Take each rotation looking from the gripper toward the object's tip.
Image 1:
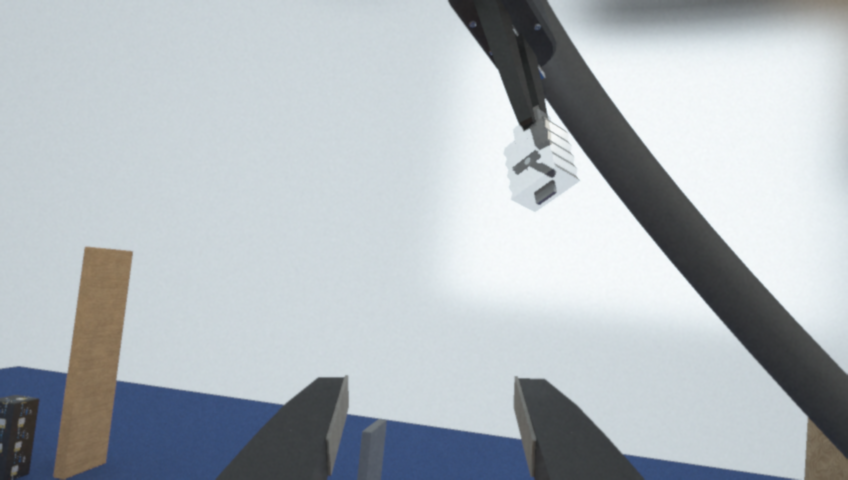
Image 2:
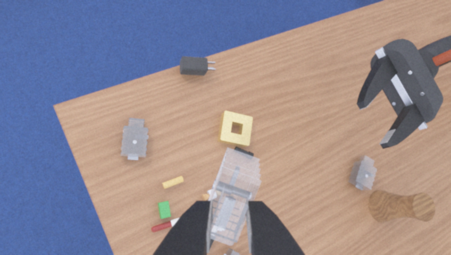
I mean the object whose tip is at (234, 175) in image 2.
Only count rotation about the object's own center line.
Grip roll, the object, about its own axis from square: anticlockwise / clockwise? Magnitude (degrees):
Clockwise, 19.2°
